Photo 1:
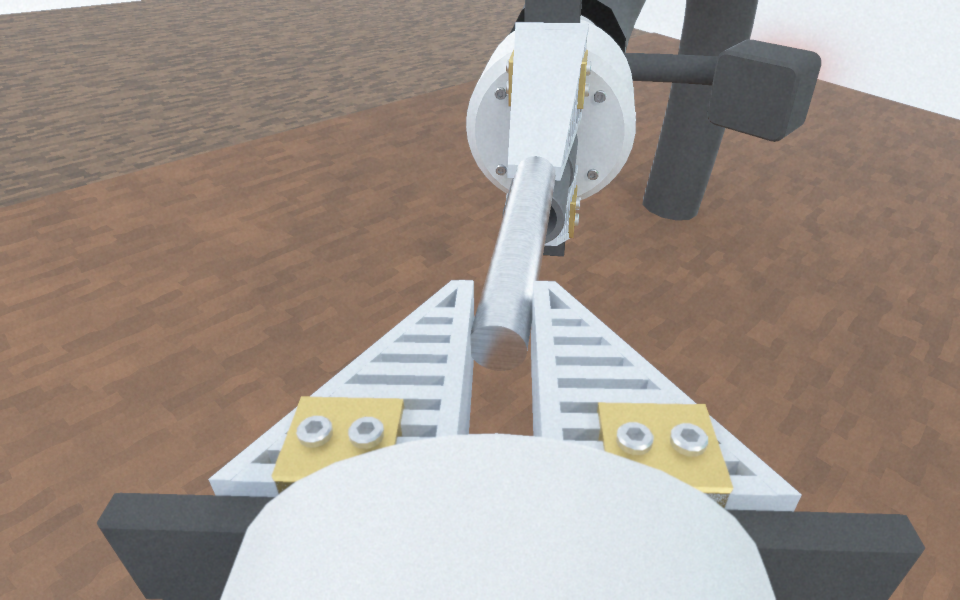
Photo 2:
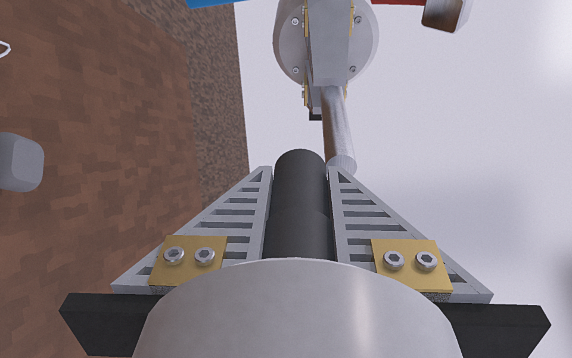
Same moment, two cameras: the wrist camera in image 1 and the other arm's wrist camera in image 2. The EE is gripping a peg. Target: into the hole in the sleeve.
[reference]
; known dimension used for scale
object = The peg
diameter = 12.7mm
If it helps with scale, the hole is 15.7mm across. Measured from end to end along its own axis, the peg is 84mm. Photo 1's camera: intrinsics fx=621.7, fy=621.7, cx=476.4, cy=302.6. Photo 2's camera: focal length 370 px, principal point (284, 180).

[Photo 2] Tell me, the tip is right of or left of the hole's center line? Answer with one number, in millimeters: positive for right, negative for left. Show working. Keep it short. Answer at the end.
Tip at (341, 168), hole at (300, 170)
Gap along the axis ≈ 1.1 mm
Pushed straight in, it lands at (341, 169)
Its miss has a component of 41.1 px right
Scale that way ≈ 2.51 px/mm
Offset = 41.1 / 2.51 = 16.4 mm
Answer: 16.4

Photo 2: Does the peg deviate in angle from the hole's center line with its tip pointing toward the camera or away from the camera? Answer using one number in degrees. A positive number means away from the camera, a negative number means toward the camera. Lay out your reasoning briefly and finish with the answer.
Tip at (341, 168)
50 mm back along its center line: (333, 111)
If it were straight, that would be at (333, 111)
The difference has a component of 0.0 px toward the camera
At about 1.78 px/mm, that's 0.0 / 1.78 = 0.0 mm
Its tail end leans asin(0.0 / 50) = 0° that way
Answer: 0

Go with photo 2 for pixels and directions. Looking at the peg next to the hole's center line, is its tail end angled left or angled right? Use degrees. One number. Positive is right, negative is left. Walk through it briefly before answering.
Tip at (341, 168)
50 mm back along its center line: (333, 111)
If it were straight, that would be at (333, 111)
The difference has a component of 0.0 px right
At about 1.98 px/mm, that's 0.0 / 1.98 = 0.0 mm
Its tail end leans asin(0.0 / 50) = 0° that way
Answer: 0
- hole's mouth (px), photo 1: (533, 218)
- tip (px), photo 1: (535, 175)
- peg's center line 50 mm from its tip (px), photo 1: (516, 261)
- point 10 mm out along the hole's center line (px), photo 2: (300, 156)
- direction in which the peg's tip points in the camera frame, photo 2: [-0.05, 0.60, -0.80]
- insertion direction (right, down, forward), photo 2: [-0.05, 0.60, -0.80]
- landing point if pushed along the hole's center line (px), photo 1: (535, 173)
